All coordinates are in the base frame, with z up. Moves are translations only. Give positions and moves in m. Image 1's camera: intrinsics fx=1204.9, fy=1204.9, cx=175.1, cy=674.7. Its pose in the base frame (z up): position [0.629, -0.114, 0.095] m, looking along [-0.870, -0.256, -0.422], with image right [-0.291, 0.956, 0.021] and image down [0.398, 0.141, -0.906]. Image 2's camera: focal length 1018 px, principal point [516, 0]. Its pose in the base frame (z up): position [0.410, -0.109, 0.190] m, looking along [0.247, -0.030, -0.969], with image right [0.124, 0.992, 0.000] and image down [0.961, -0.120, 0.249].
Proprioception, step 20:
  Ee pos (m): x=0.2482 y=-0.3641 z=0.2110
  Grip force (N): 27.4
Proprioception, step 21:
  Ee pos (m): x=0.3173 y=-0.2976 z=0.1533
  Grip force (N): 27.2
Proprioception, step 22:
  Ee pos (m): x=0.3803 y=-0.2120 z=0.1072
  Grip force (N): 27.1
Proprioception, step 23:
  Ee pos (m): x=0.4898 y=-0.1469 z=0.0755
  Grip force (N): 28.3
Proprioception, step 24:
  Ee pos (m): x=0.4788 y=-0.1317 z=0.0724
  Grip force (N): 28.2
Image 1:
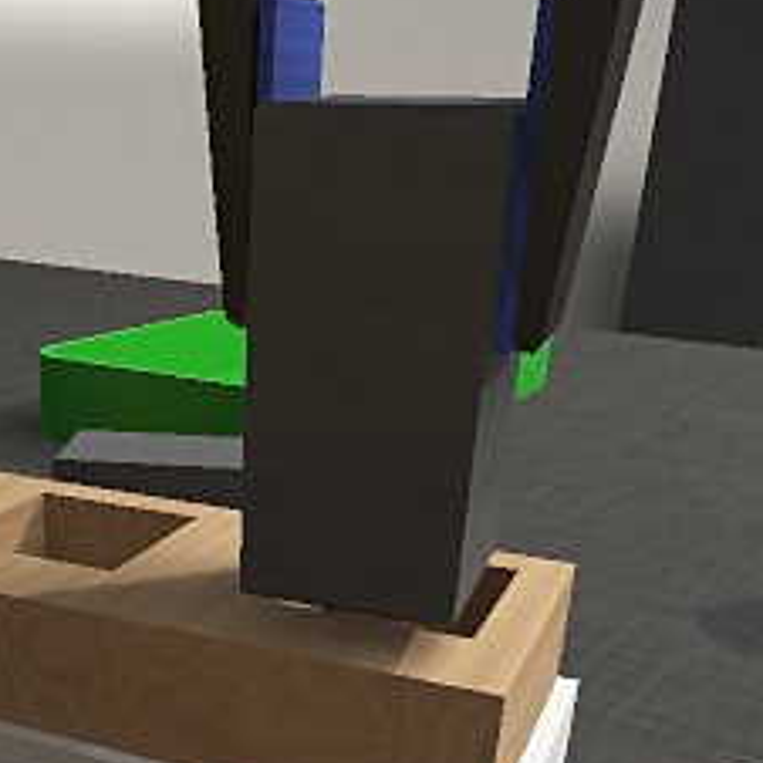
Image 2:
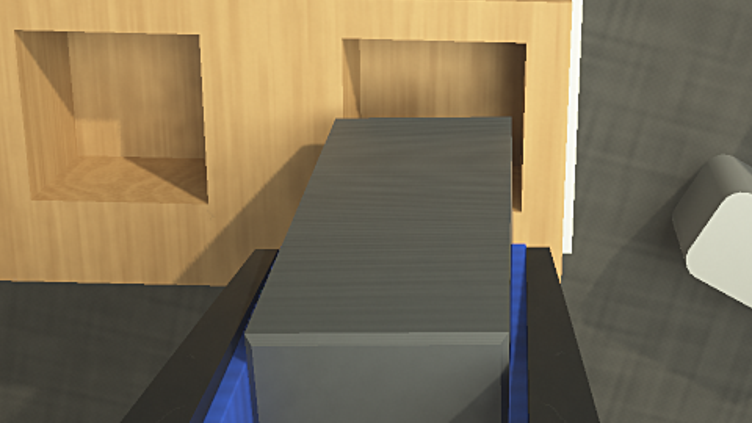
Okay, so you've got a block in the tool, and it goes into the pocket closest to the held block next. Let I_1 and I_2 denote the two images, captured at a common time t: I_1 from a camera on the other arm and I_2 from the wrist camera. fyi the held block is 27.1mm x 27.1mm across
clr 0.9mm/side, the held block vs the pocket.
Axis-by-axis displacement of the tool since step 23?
x=-0.0110 y=0.0152 z=-0.0031

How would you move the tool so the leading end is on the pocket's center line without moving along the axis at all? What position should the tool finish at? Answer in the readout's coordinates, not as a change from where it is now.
x=0.4694 y=-0.1296 z=0.0724

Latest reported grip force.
28.2 N
